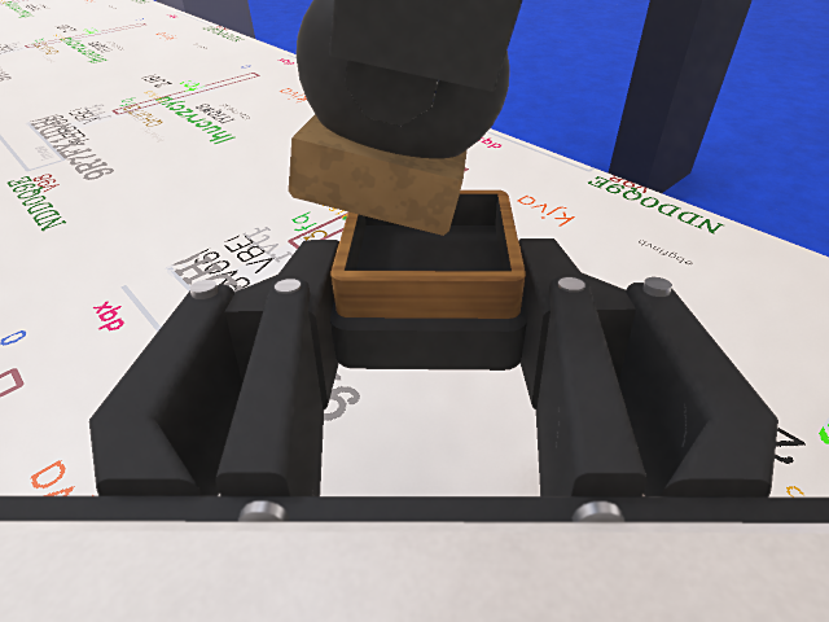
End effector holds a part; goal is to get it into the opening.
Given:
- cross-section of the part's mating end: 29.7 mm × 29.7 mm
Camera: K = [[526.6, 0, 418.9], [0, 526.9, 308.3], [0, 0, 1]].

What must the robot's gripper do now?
Tilt the part's rear end 13.2 degrees left, pivoting on its leading end. Turn it 5.3 degrees counterclockwise, as seen from its rear end. Move the part 9.4 mm right and 2.8 mm to the near side. Then guide it straight in.
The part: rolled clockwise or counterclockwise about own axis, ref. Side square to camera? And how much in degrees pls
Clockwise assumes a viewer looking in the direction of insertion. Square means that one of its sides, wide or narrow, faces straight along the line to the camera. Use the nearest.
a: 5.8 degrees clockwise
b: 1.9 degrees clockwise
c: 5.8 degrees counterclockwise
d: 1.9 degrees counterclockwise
a
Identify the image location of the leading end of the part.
(382, 186)
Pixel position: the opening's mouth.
(429, 228)
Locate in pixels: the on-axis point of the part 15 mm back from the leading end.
(395, 112)
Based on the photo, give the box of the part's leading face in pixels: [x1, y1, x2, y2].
[292, 145, 453, 235]
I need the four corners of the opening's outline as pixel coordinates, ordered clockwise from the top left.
(363, 194), (497, 193), (511, 271), (344, 270)
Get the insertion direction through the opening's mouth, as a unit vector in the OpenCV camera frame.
[0.02, 0.78, 0.63]
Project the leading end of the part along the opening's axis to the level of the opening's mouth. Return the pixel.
(384, 223)
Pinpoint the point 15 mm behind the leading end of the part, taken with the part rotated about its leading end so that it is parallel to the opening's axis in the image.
(376, 111)
